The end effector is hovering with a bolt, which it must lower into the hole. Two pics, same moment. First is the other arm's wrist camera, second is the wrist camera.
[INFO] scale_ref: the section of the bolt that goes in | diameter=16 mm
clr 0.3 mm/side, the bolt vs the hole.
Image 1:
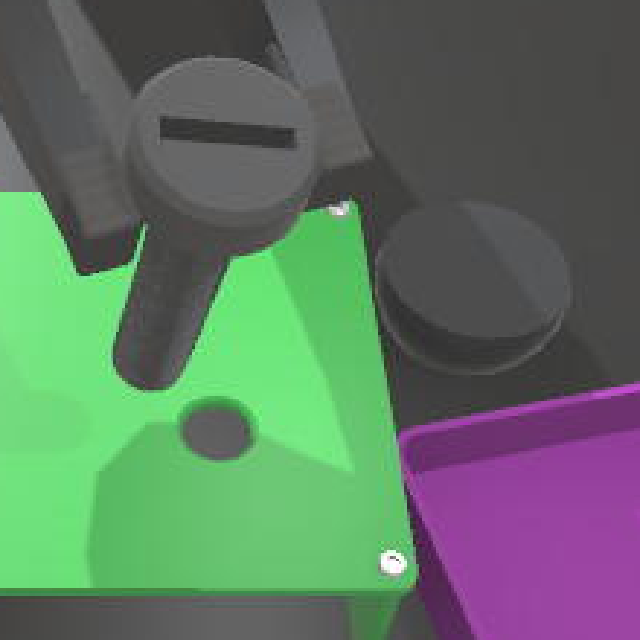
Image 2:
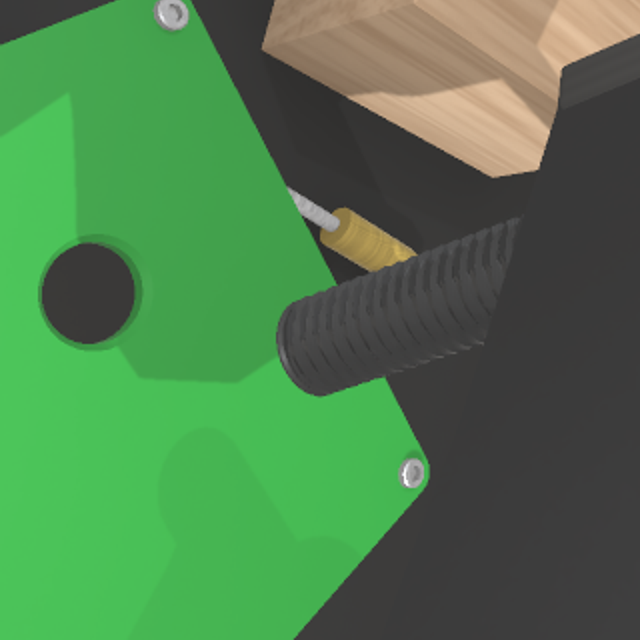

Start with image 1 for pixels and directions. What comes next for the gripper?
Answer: Swing the bolt's rear end 8 deg to the left and 14 deg further from the camera, pivoting on its leading end. Move the bolt 16.4 mm to the right and 9.0 mm further from the camera. Then push it straight in.
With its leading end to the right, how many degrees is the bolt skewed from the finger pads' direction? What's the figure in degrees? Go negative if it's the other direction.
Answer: -2
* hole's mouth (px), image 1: [217, 427]
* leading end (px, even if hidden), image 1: [148, 358]
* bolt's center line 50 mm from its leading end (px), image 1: [191, 238]
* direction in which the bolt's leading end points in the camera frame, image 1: [-0.14, 0.40, 0.90]
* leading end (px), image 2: [311, 347]
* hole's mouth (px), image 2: [98, 292]
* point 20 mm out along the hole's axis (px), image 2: [170, 283]
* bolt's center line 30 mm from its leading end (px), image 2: [468, 292]
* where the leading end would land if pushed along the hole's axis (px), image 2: [183, 355]
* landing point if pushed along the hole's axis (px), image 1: [142, 452]
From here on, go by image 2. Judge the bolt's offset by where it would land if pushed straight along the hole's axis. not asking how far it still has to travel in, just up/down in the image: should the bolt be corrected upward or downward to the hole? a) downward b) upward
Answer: b
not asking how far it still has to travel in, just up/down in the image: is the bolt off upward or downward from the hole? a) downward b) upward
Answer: a
